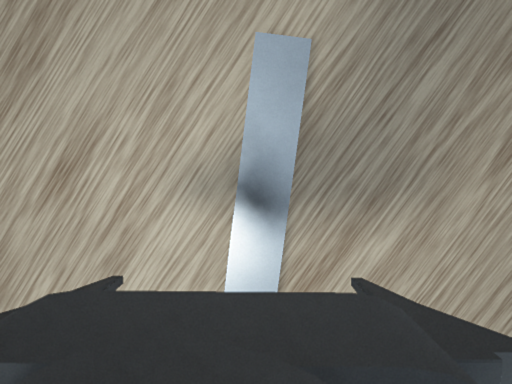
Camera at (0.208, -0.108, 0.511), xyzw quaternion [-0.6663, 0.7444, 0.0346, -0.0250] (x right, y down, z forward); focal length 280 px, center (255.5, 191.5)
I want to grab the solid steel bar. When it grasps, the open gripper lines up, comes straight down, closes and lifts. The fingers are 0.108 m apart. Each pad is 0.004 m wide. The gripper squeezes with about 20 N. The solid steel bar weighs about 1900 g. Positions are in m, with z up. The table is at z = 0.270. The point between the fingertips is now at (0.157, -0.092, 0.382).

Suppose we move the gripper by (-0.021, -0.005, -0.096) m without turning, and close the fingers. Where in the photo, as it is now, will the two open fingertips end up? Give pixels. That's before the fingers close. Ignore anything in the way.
(189, 256) and (321, 257)

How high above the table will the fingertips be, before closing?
0.016 m

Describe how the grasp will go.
It swings in the fingers, since they grip too far from its center of mass.

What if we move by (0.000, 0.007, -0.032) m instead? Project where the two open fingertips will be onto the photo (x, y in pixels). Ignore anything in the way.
(137, 259) and (320, 260)

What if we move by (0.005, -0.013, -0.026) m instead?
(166, 249) and (358, 251)
